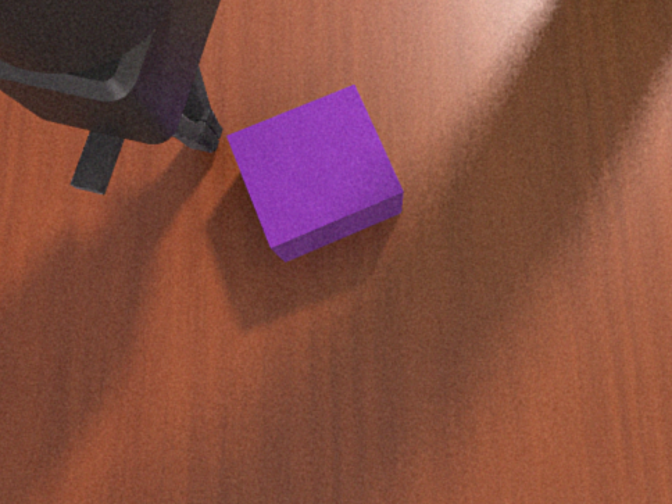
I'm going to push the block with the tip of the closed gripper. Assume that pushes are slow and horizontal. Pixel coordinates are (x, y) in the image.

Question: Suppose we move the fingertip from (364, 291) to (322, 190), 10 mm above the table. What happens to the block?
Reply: It slides along with almost no turn.
